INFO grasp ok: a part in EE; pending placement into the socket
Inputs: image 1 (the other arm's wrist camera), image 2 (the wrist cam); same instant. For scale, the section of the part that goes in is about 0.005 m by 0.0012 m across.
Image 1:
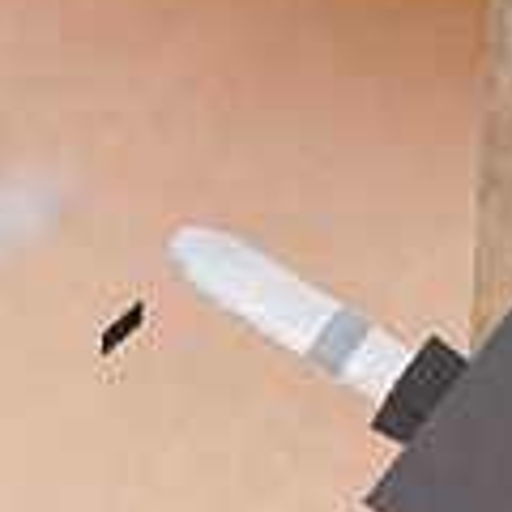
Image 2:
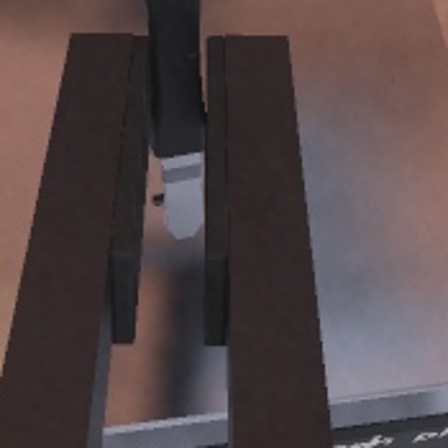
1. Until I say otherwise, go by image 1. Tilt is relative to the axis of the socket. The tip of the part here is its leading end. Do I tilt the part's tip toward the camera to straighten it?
No.

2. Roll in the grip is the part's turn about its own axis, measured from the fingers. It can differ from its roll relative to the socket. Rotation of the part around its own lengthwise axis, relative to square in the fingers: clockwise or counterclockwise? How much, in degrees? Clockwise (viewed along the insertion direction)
Counterclockwise, 15°

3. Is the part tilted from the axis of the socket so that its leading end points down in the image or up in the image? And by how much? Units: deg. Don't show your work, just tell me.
Up, 18°

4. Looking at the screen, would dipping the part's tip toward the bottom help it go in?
Yes

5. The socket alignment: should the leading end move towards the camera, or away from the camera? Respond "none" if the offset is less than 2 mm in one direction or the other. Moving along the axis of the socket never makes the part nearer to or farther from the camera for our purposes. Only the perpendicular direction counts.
Away

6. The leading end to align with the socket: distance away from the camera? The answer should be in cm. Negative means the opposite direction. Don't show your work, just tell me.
0.4

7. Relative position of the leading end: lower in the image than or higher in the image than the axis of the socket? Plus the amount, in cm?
Higher, 0.6 cm

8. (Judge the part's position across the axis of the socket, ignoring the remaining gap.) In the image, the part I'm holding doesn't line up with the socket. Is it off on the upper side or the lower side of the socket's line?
upper

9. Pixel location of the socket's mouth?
(122, 327)

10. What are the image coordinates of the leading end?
(176, 237)

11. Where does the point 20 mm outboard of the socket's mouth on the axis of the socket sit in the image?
(413, 405)

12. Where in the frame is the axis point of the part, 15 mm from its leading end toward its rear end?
(384, 369)

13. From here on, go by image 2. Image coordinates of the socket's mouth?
(171, 198)

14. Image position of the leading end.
(185, 236)

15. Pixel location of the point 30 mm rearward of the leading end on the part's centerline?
(175, 57)

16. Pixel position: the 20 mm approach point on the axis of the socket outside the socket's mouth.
(188, 132)

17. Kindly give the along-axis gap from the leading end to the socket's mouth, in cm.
0.4 cm

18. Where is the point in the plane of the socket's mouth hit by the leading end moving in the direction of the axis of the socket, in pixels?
(181, 247)

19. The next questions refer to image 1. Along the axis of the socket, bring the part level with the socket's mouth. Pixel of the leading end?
(120, 222)

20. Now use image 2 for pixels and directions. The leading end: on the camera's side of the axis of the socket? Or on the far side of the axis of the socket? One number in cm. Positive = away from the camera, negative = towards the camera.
-0.7

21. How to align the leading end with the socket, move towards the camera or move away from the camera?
Away
